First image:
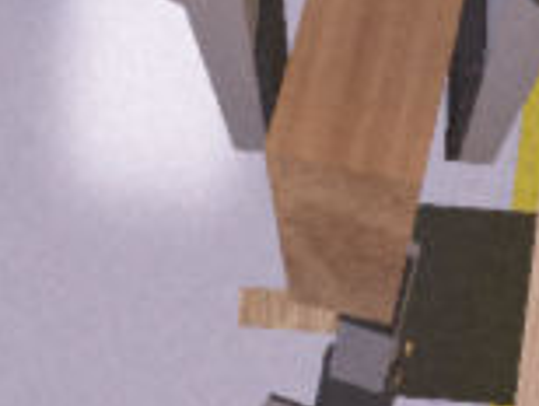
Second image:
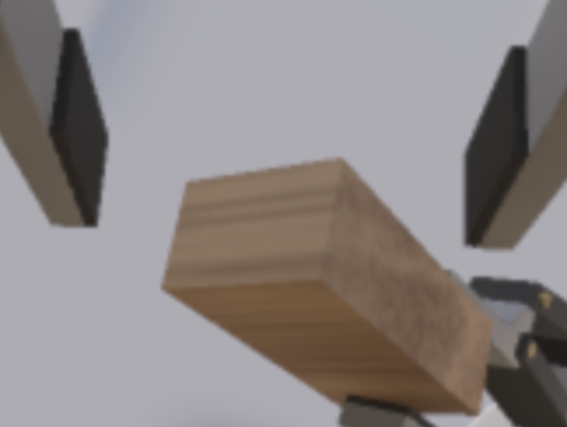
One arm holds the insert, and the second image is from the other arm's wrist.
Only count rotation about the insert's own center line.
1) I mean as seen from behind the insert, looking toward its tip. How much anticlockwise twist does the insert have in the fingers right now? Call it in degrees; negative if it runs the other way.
-9
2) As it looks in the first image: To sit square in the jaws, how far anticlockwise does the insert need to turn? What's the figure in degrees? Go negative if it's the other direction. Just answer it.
+9
